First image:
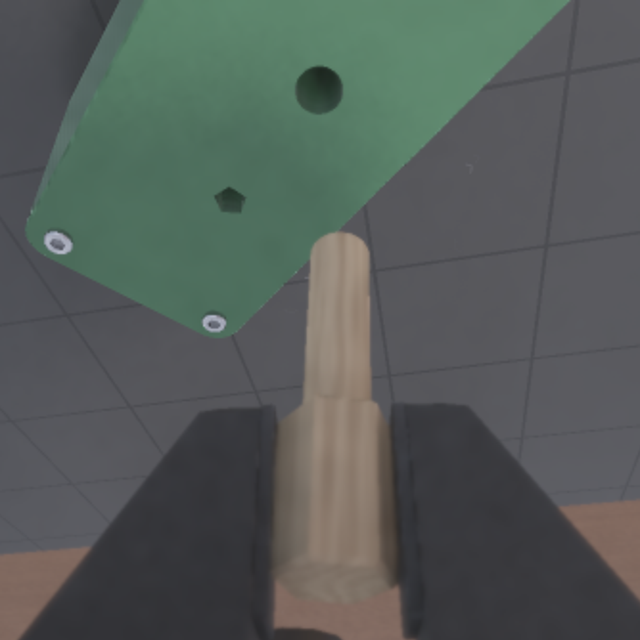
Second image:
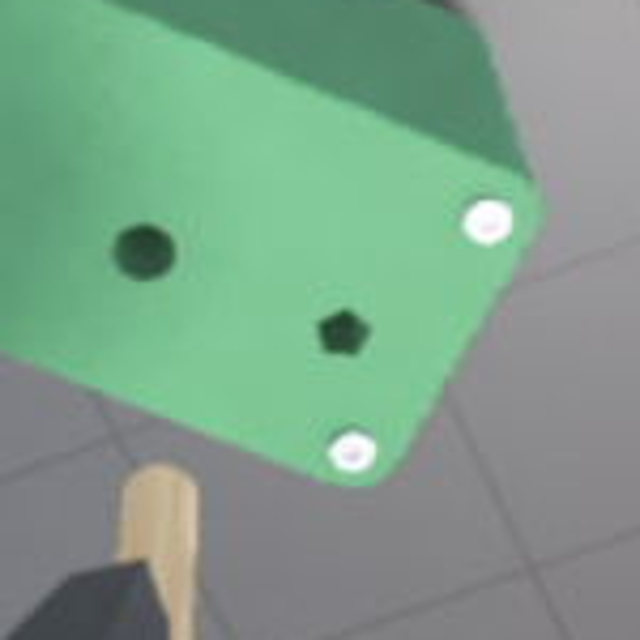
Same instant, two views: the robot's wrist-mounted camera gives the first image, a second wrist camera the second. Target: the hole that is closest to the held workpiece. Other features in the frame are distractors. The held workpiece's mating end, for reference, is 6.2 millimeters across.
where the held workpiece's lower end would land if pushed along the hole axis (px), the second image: (169, 265)
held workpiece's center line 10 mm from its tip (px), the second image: (155, 567)
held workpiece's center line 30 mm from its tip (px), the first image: (335, 492)
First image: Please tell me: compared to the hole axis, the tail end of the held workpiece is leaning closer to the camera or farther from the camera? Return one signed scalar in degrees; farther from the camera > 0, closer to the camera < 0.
1
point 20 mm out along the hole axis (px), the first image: (320, 178)
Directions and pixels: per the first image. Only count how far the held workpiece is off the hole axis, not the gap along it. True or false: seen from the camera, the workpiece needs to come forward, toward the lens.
False
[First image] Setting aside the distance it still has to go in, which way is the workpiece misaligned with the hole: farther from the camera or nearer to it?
Nearer
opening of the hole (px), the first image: (319, 90)
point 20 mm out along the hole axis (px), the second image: (136, 366)
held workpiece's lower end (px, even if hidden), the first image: (339, 250)
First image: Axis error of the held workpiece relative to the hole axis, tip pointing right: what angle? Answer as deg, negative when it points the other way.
2
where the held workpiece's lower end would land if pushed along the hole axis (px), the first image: (334, 74)
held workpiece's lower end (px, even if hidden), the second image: (161, 489)
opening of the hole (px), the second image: (144, 252)
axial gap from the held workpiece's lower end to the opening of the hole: 36 mm
